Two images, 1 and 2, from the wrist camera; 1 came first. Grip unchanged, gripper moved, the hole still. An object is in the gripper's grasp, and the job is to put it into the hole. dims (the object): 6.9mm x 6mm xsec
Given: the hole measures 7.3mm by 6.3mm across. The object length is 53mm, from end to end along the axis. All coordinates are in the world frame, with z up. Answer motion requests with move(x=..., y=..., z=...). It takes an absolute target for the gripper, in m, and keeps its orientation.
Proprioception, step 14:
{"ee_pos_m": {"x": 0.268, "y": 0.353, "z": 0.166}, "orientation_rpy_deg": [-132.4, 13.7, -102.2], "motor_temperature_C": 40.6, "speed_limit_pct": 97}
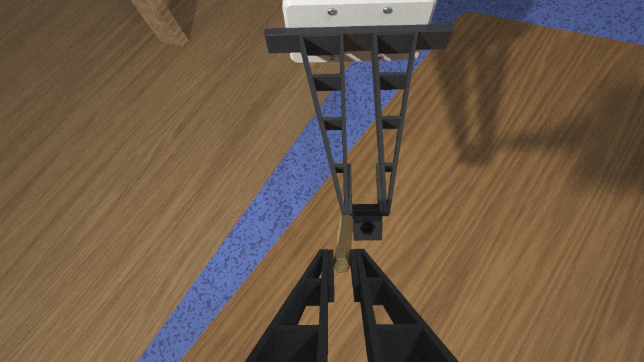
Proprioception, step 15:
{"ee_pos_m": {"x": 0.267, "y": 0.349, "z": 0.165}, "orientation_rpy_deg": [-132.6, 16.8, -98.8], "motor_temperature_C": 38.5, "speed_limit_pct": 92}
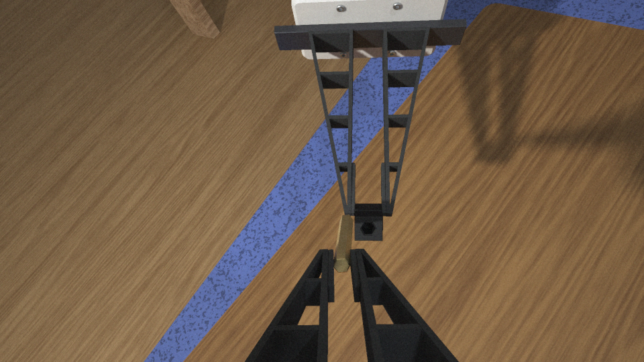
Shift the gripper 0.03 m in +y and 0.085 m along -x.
move(x=0.182, y=0.379, z=0.165)

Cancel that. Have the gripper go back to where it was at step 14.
move(x=0.268, y=0.353, z=0.166)
